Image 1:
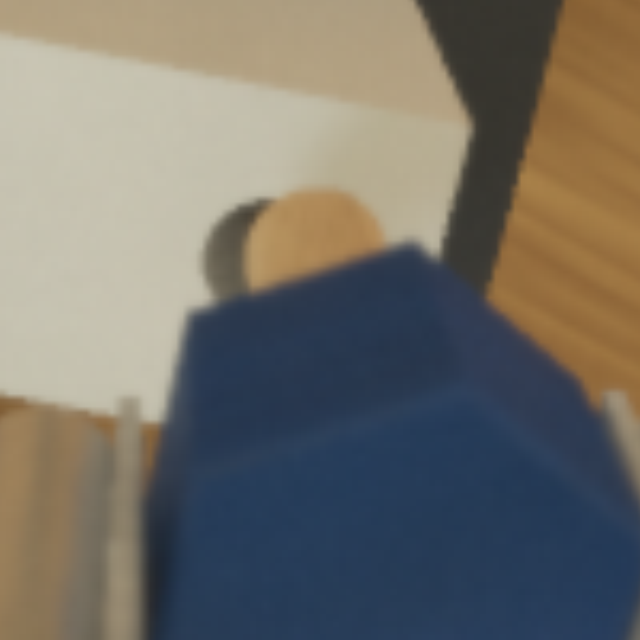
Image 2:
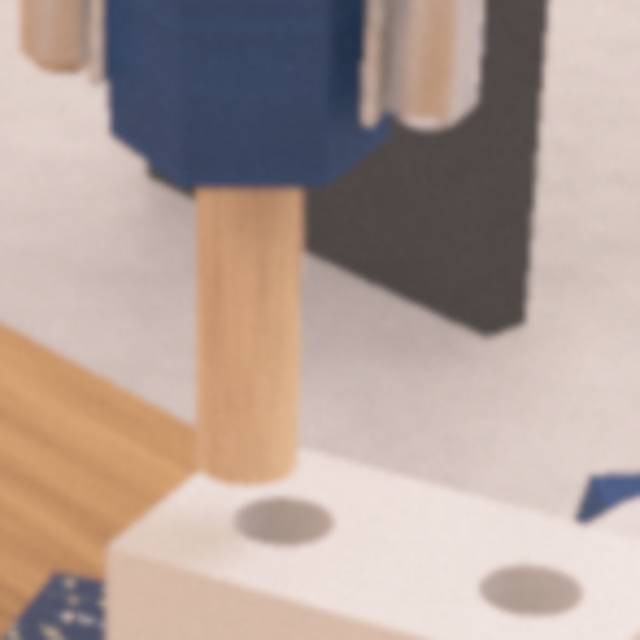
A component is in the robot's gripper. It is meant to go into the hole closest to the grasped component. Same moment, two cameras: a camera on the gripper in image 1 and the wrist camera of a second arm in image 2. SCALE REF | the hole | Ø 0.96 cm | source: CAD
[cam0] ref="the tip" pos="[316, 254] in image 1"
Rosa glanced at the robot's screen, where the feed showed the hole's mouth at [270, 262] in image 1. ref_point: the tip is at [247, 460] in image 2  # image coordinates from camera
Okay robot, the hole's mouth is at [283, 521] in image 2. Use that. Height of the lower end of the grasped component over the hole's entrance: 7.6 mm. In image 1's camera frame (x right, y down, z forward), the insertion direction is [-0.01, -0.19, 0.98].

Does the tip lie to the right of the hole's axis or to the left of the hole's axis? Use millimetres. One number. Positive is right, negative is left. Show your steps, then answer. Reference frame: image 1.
Tip at [316, 254], hole at [270, 262]
Gap along the axis ≈ 7.6 mm
Pushed straight in, it lands at [308, 214]
Its miss has a component of 45.1 px right
Scale that way ≈ 14.26 px/mm
Offset = 45.1 / 14.26 = 3.2 mm
Answer: 3.2
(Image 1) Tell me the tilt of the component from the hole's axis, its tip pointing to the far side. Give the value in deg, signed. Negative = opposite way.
2
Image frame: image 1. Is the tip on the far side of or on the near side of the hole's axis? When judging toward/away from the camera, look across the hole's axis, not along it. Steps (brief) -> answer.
Image 1: tip at [316, 254], hole at [270, 262]
Image 2: tip at [247, 460], hole at [283, 521]
Let g be the gap along the axis, d the offset away from image 1's camera, and s the offset to the right in image 1
s ≈ 3.2 mm
In image 1 it looks -0.2 mm out along the axis: 0.37 g + 0.93 d - 0.03 s = -0.2
In image 2 it looks 5.4 mm out along the axis: 0.88 g + 0.47 d + 0.05 s = 5.4
Solving: g = 7.6 mm, d = -3.2 mm
Answer: Near side
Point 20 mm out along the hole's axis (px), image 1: [285, 380]
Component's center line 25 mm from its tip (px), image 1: [348, 399]
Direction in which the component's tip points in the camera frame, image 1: [-0.02, -0.15, 0.99]
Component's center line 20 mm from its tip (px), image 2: [248, 264]
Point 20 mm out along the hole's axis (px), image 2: [289, 327]
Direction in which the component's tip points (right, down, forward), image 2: [-0.05, 0.86, 0.51]
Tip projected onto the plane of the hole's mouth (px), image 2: [245, 534]
